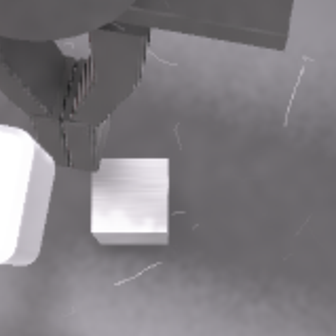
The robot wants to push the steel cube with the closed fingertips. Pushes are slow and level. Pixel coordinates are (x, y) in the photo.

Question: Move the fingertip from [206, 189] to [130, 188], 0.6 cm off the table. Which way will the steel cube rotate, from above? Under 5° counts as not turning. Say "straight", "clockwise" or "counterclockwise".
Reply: counterclockwise
